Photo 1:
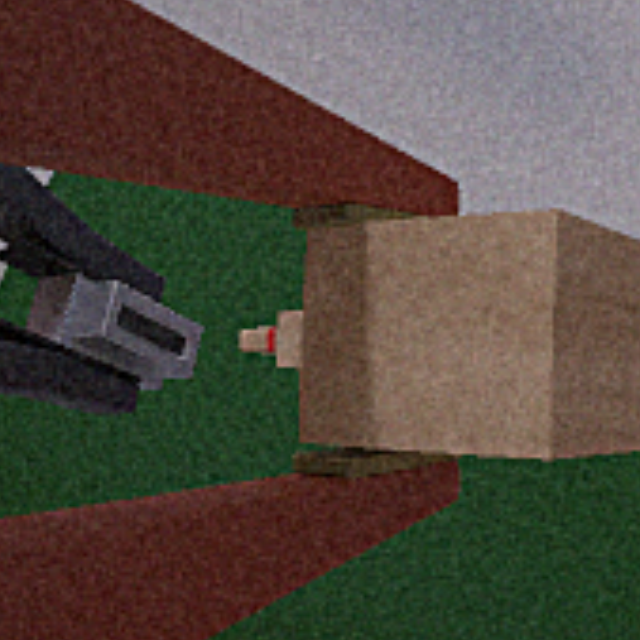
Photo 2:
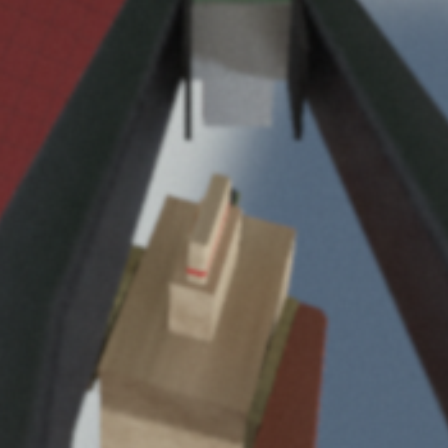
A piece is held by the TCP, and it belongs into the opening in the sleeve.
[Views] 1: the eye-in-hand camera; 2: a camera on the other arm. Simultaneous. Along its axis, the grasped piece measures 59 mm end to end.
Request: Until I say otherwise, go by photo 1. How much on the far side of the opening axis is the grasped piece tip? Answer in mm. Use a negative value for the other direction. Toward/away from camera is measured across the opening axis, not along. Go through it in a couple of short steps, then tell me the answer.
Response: Photo 1: tip at (275, 343), opening at (155, 331)
Photo 2: tip at (210, 208), opening at (234, 73)
Let g be the gap along the axis, d the offset away from photo 1's camera, and s the offset downward in photo 1
s ≈ 3.0 mm
In photo 1 it looks 18.4 mm out along the axis: 0.63 g + 0.78 d - 0.01 s = 18.4
In photo 2 it looks 22.2 mm out along the axis: 0.72 g - 0.66 d - 0.23 s = 22.2
Solving: g = 30.7 mm, d = -1.2 mm
Final answer: -1.2
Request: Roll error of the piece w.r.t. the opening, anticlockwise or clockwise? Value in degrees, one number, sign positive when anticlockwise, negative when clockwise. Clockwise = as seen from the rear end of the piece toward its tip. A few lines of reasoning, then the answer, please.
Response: Across its tip, its midline runs from (274, 353) to (275, 332)
Matched to the opening, that would run from (272, 353) to (277, 333)
So it's rolled about 17° anticlockwise
Final answer: +17
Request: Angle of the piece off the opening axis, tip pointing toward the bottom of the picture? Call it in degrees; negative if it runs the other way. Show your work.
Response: Tip at (275, 343)
50 mm back along its center line: (561, 343)
If it were straight, that would be at (564, 329)
The difference has a component of 13.9 px toward the bottom of the picture
At about 8.06 px/mm, that's 13.9 / 8.06 = 1.7 mm
Its rear end leans asin(1.7 / 50) = 2° that way, so its tip points toward the top of the picture
Final answer: -2
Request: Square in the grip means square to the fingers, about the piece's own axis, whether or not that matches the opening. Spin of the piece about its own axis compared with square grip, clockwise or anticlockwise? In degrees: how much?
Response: 3 degrees clockwise
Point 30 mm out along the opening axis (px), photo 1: (275, 322)
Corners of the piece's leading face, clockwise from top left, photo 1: (241, 329), (307, 335), (307, 356), (240, 351)
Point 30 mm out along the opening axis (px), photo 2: (229, 204)
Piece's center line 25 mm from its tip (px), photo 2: (203, 298)
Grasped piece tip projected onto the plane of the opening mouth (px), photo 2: (212, 73)
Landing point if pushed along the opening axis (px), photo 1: (150, 349)
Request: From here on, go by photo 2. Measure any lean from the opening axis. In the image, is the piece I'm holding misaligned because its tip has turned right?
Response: Yes
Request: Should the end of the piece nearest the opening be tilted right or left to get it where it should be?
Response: left
